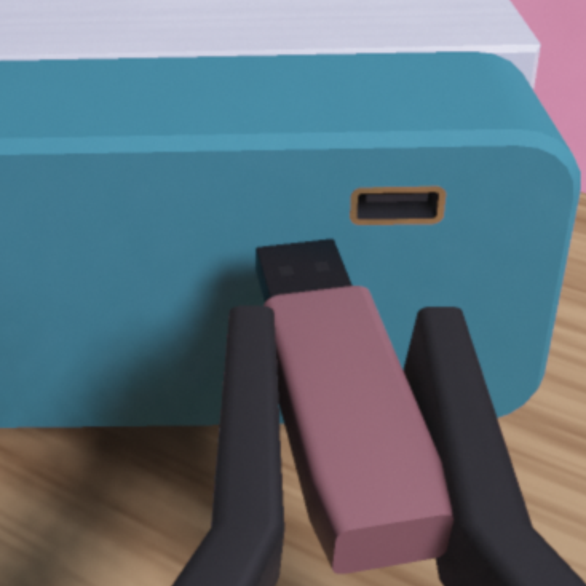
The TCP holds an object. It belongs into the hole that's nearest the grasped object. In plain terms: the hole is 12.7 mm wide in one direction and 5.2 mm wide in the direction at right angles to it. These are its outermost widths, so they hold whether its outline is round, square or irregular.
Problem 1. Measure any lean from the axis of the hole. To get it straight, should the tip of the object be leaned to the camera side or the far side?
Lean it 5° to the far side.
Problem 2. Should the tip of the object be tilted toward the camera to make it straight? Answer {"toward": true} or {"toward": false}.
{"toward": false}
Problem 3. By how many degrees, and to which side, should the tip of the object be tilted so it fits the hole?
9° to the right
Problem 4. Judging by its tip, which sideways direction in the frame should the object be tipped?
Right
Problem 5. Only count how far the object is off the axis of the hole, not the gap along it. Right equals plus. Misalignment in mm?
-17 mm
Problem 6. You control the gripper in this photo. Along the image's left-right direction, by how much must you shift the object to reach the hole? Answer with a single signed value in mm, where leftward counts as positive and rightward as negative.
-17 mm
